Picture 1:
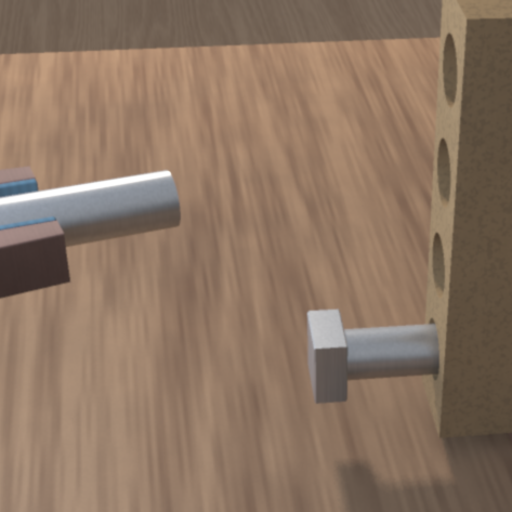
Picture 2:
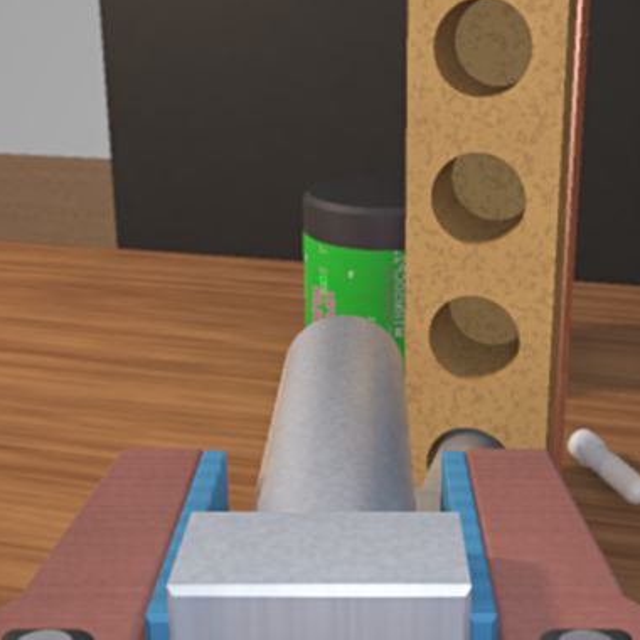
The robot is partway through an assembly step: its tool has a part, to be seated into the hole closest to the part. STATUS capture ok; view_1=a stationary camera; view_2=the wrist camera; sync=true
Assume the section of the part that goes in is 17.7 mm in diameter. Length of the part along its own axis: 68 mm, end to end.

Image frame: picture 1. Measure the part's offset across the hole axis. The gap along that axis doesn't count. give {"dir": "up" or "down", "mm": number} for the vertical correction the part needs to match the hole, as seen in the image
{"dir": "up", "mm": 4.3}

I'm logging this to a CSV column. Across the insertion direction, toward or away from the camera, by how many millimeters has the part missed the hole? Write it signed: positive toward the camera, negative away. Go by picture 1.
-7.7

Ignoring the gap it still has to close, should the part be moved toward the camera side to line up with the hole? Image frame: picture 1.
Yes

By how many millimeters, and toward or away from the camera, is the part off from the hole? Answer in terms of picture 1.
7.7 mm away from the camera.

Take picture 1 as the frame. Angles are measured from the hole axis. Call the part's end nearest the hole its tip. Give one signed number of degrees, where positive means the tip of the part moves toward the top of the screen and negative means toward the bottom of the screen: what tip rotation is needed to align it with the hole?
-7

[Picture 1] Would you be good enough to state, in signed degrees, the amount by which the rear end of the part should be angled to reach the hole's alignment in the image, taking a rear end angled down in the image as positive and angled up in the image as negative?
-7°

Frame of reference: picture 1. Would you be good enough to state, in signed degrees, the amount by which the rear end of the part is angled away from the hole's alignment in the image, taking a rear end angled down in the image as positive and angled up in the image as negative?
+7°

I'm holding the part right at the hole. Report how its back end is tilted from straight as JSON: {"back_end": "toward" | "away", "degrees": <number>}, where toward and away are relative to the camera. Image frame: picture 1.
{"back_end": "toward", "degrees": 15}

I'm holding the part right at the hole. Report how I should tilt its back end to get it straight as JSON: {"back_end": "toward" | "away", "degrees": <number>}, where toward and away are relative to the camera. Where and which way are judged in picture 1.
{"back_end": "away", "degrees": 15}
